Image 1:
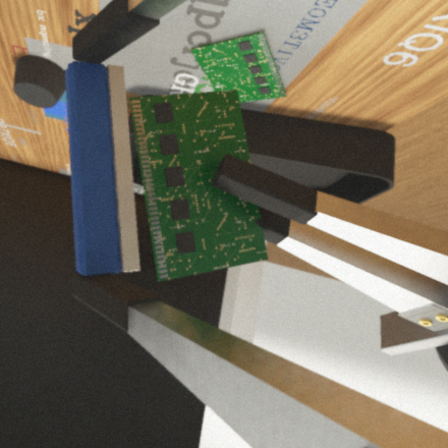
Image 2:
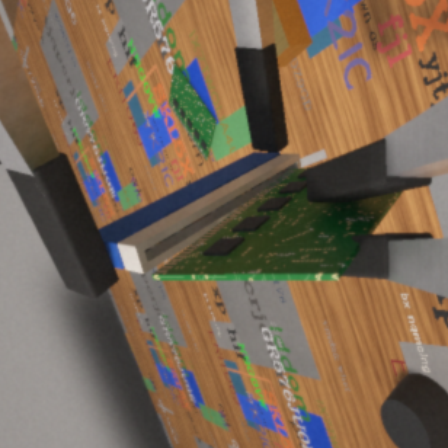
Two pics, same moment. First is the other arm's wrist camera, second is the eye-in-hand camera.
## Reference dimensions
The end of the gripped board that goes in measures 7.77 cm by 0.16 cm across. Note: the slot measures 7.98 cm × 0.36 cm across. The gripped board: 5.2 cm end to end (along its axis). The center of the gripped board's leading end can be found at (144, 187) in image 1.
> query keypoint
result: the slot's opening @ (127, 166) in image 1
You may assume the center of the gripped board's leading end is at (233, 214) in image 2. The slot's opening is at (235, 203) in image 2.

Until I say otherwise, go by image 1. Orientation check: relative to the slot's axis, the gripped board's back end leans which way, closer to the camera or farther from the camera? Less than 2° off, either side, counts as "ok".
closer
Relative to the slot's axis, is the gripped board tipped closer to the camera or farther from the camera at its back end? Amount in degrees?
closer, 6°
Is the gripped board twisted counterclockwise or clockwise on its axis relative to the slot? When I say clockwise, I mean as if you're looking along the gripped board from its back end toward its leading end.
counterclockwise
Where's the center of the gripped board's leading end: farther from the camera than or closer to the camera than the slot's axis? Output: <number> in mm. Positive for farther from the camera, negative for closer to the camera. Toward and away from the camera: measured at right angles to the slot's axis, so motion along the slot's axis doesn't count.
-2.0
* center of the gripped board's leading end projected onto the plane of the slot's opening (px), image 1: (129, 188)
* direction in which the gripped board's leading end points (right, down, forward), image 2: [-0.89, 0.02, 0.46]
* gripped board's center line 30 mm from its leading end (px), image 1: (207, 179)
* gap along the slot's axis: 6.8 mm
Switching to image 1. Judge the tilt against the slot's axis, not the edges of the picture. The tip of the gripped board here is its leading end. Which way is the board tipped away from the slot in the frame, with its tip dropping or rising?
dropping
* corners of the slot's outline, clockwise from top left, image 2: (144, 250), (297, 161), (298, 170), (147, 262)
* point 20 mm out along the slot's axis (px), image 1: (168, 166)
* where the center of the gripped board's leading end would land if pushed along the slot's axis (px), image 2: (217, 212)
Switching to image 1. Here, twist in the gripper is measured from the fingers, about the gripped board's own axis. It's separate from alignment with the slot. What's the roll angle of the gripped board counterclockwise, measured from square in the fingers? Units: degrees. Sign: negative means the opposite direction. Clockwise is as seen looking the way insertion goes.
27
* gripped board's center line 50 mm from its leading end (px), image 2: (384, 203)
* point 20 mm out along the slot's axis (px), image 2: (285, 208)
